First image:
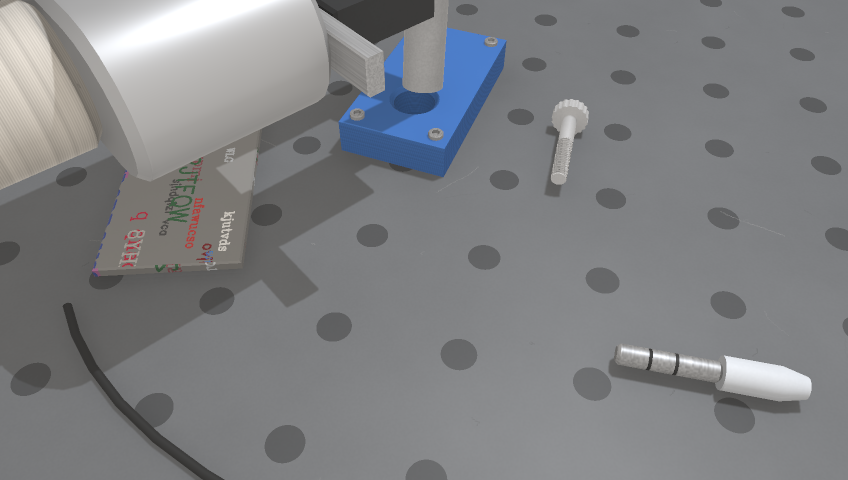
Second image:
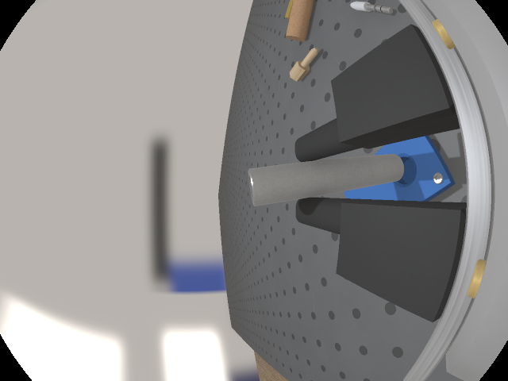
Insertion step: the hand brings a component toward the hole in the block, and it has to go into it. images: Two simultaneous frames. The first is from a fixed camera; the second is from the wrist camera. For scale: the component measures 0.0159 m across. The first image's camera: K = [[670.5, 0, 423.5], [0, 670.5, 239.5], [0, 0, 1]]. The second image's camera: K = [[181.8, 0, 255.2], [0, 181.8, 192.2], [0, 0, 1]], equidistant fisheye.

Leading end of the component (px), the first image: (422, 85)
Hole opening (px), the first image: (414, 98)
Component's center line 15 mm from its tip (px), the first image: (424, 47)
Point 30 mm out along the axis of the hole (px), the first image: (413, 31)
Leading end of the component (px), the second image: (394, 167)
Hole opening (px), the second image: (402, 170)
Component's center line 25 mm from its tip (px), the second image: (364, 171)
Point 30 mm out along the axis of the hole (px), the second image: (375, 165)
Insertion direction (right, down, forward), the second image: [0.96, 0.00, 0.27]
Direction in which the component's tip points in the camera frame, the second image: [0.99, -0.15, 0.08]
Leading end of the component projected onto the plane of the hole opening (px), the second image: (398, 168)
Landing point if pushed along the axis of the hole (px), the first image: (422, 97)
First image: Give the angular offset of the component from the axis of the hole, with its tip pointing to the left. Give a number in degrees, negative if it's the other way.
3
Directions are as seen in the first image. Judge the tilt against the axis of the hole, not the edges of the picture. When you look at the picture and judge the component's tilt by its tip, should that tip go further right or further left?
The tip should go further right.
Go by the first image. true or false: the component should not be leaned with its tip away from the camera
false
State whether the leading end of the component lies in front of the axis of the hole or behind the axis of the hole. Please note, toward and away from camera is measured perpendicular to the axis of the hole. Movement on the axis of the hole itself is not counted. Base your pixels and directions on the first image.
Behind
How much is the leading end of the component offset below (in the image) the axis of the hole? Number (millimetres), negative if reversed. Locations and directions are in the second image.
-0.5
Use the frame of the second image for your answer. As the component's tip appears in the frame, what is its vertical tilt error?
Tip tilted up
